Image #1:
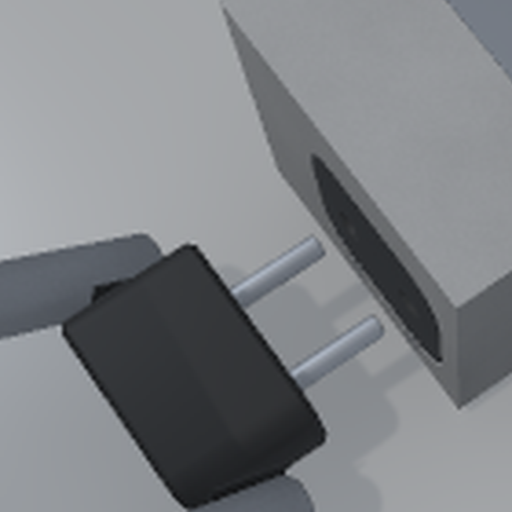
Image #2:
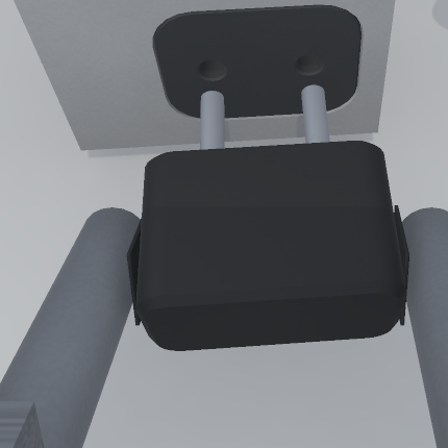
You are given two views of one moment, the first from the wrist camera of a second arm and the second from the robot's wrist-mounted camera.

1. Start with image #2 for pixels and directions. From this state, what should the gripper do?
It's lined up and straight, so guide it straight in.
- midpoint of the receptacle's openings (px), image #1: (377, 264)
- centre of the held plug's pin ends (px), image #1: (349, 284)
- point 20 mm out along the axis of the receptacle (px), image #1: (286, 324)
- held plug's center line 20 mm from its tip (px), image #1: (257, 345)
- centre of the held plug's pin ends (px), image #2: (262, 93)
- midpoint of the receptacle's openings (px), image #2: (260, 68)
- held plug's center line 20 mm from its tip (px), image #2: (267, 181)
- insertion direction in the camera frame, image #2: [-0.07, -0.82, 0.57]
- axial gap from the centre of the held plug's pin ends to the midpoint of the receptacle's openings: 6.3 mm
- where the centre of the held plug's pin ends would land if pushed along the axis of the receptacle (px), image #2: (261, 68)
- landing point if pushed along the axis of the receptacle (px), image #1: (378, 265)
